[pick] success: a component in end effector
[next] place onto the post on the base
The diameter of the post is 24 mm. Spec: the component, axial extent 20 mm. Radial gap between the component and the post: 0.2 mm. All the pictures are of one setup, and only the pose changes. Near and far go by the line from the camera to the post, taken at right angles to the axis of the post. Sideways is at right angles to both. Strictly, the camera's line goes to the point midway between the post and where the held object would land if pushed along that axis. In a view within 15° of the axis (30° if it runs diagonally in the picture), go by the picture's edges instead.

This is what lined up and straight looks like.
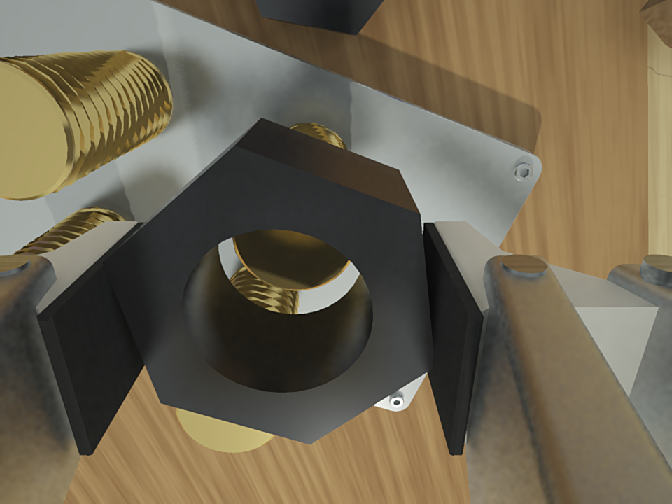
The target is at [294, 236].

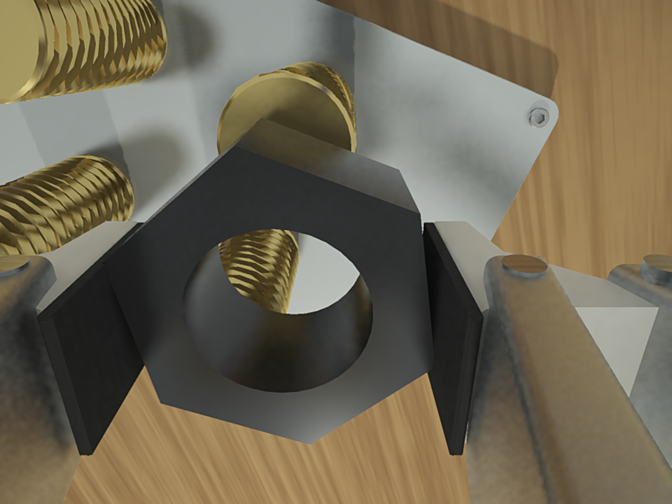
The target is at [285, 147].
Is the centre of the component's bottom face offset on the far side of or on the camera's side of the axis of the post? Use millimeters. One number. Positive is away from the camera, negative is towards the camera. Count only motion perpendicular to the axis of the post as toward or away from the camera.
+14.5

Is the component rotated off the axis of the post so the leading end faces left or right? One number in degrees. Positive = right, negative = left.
-1.9

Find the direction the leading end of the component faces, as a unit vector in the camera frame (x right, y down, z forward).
[0.00, -0.41, 0.91]

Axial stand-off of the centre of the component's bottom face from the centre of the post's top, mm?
Hard to tell from nearly end-on: about 0 to 10 mm. A look from the side would settle it.

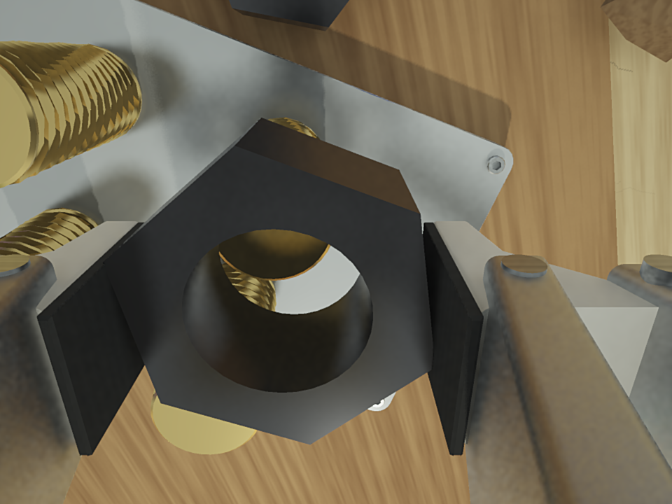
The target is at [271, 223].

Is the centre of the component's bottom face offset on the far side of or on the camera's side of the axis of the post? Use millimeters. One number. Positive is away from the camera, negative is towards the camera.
+2.2

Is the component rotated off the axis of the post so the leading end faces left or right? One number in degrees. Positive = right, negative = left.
+3.1

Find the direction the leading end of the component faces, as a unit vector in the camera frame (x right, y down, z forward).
[0.00, -0.41, 0.91]

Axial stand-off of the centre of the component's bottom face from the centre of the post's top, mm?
6.1 mm

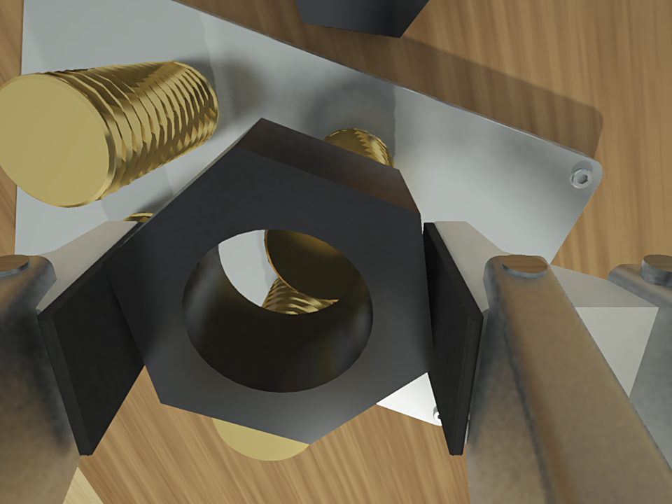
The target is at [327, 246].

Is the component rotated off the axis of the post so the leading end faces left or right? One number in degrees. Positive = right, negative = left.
-6.3

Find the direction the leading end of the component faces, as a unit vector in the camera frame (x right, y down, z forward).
[0.00, -0.41, 0.91]

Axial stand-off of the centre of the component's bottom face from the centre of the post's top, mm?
4.8 mm

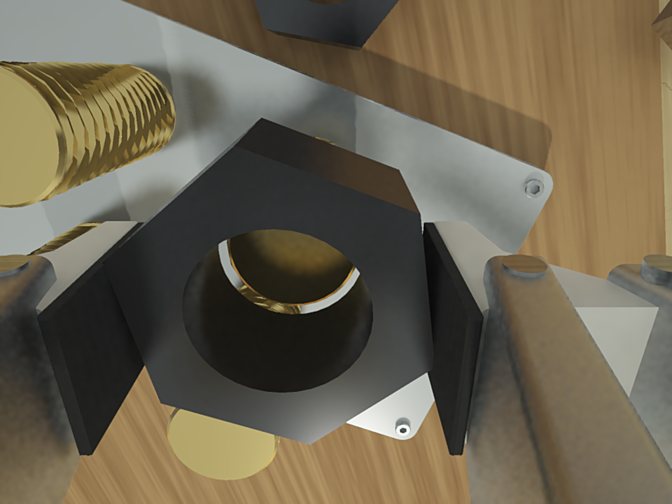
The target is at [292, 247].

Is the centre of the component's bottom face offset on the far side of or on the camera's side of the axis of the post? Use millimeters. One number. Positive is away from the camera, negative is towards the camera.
0.0

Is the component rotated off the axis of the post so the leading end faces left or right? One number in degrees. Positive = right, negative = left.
-2.2

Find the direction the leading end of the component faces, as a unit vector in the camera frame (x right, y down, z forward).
[0.00, -0.41, 0.91]

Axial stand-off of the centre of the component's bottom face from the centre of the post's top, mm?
2.1 mm

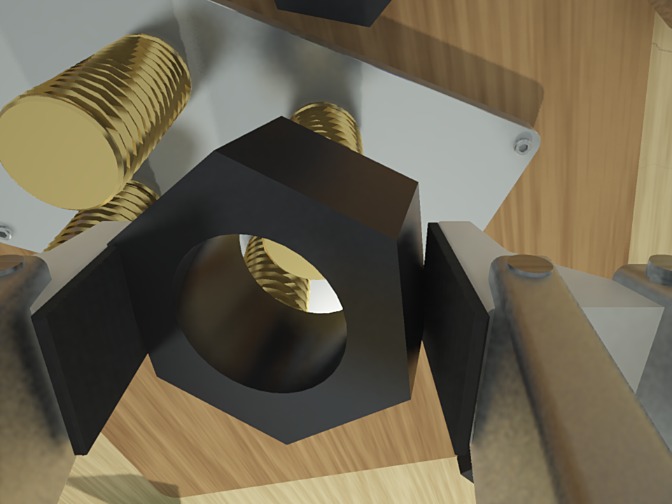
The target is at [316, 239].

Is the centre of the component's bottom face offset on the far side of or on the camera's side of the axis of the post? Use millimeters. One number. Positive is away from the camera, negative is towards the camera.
-9.6

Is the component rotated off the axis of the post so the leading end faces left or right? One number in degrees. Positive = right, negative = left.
+16.3

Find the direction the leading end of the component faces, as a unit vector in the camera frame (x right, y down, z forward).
[0.27, -0.44, 0.86]

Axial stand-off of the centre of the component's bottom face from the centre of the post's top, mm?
17.8 mm

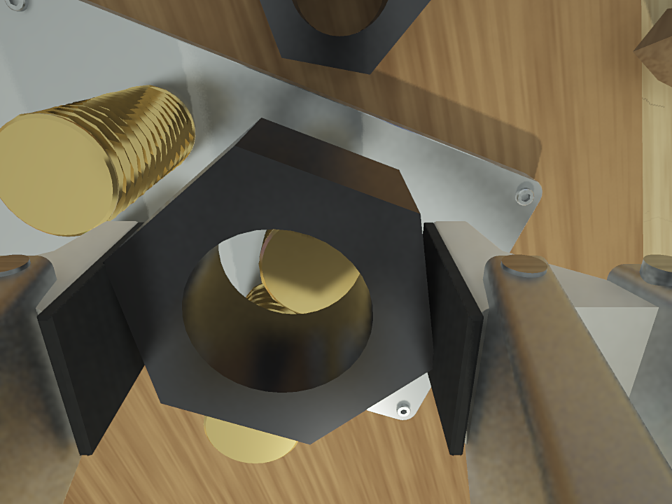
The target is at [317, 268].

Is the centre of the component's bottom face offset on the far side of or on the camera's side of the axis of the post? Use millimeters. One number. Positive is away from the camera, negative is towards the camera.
-8.2

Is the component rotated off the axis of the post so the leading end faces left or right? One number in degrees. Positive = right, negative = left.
0.0

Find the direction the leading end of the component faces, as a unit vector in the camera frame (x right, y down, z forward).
[0.00, -0.41, 0.91]

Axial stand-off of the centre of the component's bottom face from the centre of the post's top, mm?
11.5 mm

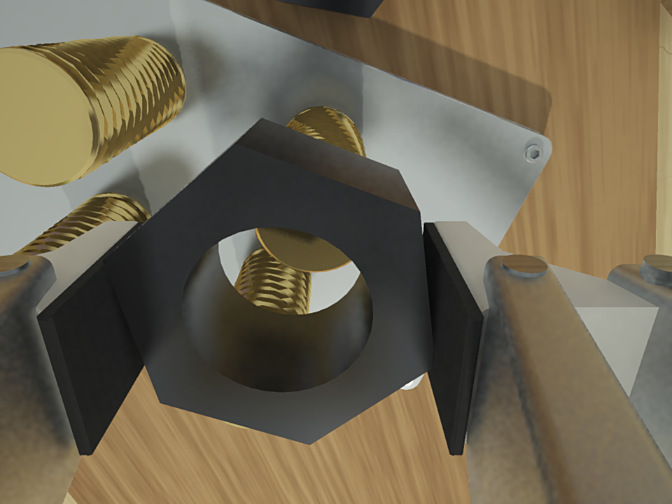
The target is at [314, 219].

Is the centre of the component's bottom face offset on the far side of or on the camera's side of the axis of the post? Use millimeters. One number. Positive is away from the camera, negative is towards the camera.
+2.3

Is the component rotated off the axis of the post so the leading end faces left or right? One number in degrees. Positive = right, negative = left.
+0.4

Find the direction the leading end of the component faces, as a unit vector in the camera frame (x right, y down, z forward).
[0.00, -0.40, 0.92]

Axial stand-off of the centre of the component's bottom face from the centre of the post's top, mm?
9.9 mm
